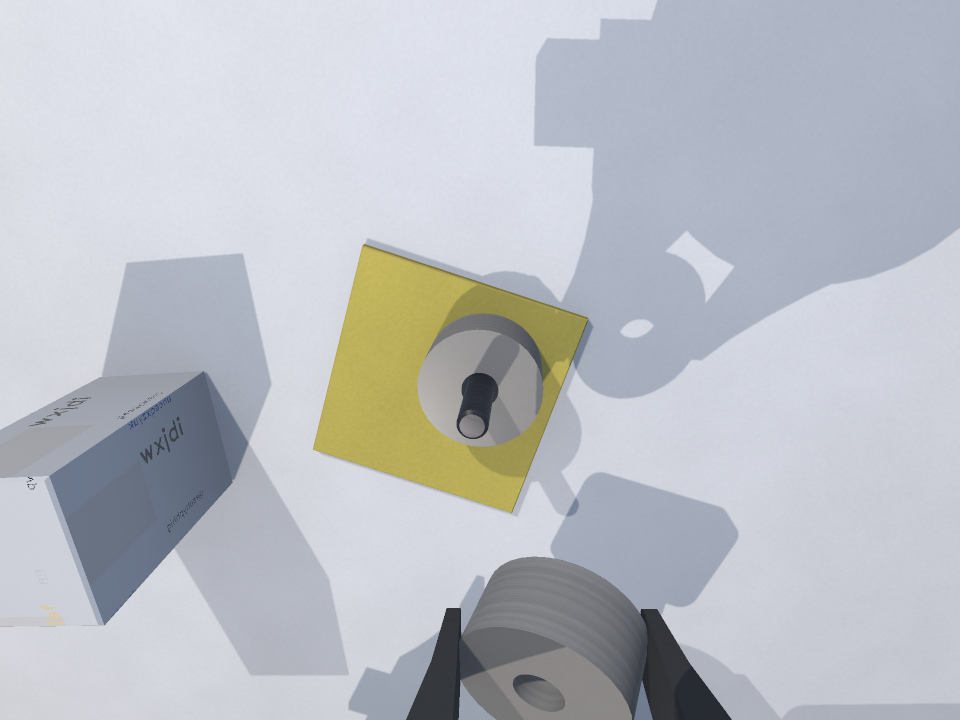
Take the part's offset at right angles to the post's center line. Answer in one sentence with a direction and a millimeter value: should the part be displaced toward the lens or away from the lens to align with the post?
It should be displaced 22.7 mm toward the lens.
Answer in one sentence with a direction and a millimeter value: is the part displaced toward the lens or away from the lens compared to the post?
It is displaced 22.7 mm away from the lens.
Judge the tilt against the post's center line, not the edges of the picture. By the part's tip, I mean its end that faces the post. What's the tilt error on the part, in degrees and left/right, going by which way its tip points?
18° right
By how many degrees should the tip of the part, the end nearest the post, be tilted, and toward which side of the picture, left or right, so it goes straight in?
18° to the left
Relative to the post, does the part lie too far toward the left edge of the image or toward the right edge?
It lies too far toward the right edge.
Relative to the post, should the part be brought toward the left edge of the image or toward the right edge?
It should be brought toward the left edge.
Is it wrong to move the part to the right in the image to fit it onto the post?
Yes
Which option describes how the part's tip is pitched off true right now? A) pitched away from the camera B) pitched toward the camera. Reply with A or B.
B
